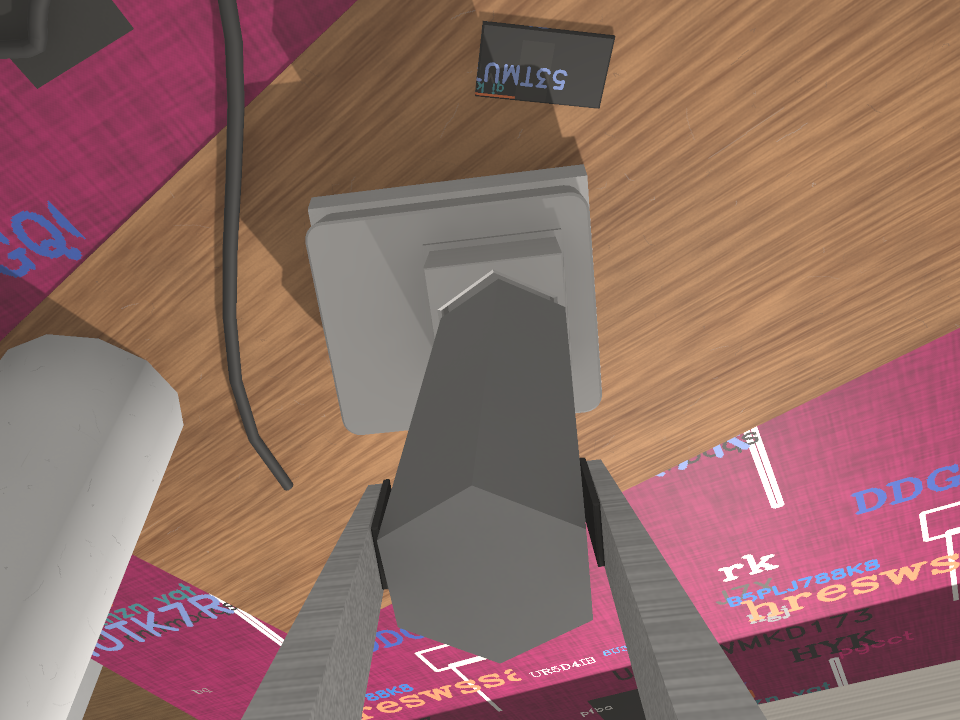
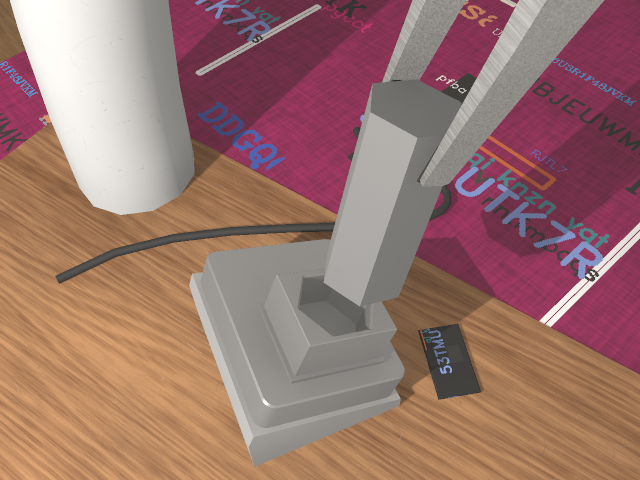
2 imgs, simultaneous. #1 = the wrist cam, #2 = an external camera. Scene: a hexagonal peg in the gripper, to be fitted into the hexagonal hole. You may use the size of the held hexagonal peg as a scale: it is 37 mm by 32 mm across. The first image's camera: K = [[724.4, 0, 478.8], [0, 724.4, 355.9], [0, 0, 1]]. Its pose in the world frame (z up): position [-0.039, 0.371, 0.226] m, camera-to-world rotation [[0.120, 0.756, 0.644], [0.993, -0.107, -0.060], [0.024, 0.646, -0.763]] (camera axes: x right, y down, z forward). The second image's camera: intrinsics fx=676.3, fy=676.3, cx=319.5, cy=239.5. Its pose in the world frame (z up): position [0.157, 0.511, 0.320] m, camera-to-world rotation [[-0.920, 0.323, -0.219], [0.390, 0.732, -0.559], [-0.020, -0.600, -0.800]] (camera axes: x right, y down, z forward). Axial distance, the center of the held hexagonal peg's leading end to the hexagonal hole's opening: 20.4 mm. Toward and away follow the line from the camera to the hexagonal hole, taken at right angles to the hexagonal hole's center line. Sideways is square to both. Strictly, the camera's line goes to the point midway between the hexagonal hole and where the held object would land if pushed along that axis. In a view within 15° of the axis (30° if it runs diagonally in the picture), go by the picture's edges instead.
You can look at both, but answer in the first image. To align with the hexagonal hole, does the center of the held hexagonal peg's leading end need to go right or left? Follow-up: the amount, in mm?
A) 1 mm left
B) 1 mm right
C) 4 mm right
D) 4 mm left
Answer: A
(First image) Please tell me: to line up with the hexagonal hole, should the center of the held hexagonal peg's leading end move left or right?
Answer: left
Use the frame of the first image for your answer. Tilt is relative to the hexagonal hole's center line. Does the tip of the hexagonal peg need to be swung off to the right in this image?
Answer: No.
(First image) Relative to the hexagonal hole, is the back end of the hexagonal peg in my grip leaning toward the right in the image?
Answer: No
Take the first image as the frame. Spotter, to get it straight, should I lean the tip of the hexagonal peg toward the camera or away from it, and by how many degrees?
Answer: Away from the camera, 6°
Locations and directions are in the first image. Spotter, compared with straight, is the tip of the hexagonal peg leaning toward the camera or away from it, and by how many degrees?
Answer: Toward the camera, 6°
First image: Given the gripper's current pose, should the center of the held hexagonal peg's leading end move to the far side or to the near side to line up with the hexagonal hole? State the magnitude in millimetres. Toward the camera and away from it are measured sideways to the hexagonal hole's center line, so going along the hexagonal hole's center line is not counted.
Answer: far side, 4 mm
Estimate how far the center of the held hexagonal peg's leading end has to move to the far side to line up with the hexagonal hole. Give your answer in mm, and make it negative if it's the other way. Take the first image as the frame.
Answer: +4
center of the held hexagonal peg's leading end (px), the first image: (506, 344)
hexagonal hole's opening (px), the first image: (500, 335)
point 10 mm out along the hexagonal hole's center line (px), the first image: (501, 347)
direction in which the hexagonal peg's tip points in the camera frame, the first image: [0.07, -0.45, 0.89]
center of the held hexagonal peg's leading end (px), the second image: (362, 274)
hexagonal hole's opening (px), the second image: (336, 301)
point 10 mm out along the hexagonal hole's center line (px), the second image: (344, 287)
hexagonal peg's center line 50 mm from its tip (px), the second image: (391, 185)
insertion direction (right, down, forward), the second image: [-0.29, 0.67, 0.68]
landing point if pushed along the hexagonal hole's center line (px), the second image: (346, 303)
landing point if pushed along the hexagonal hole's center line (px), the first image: (505, 321)
